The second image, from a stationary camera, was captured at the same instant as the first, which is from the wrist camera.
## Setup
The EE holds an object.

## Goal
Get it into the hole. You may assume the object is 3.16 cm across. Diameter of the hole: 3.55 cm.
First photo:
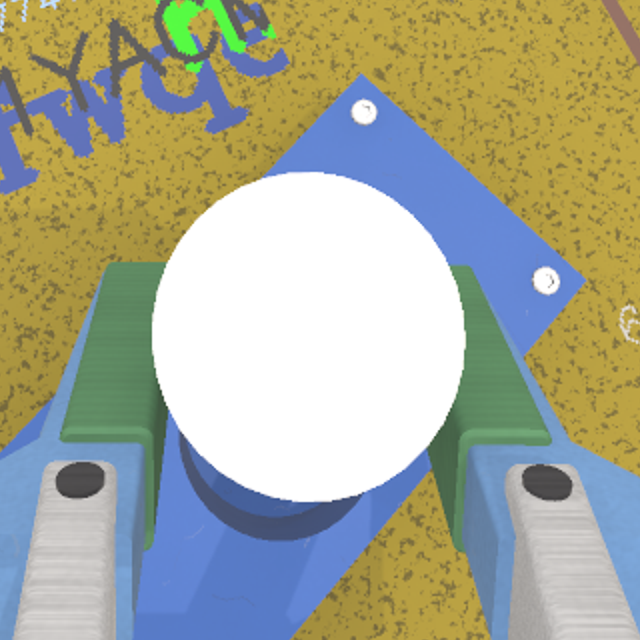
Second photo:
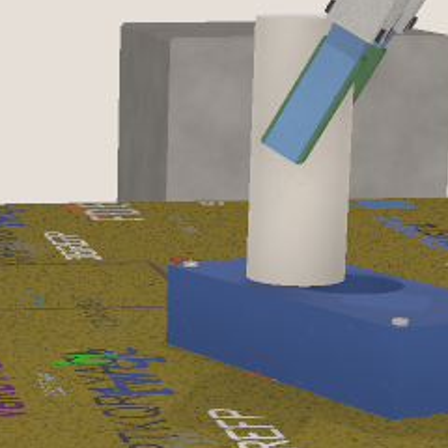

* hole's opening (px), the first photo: (279, 428)
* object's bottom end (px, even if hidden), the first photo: (277, 324)
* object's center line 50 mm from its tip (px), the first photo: (291, 326)
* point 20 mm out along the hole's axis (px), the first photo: (285, 441)
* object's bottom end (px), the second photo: (295, 277)
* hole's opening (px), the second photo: (348, 284)
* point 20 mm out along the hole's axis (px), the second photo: (351, 222)
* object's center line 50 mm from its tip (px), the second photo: (301, 123)
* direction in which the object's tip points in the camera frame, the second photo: [0.00, 0.97, 0.23]
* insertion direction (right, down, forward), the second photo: [0.00, 0.97, 0.22]
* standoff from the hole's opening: 1.3 mm
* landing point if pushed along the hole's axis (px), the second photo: (295, 281)
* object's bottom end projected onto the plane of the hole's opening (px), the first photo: (277, 324)
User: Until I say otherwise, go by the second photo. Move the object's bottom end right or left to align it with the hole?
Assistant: right
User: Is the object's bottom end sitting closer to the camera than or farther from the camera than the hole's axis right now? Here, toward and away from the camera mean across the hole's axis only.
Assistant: farther
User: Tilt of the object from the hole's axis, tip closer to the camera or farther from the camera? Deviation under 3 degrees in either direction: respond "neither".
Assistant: neither
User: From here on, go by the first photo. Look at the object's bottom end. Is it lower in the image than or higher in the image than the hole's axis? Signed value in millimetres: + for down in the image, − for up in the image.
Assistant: -17.3
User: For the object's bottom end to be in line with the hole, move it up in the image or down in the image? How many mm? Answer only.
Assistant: down, 17.3 mm
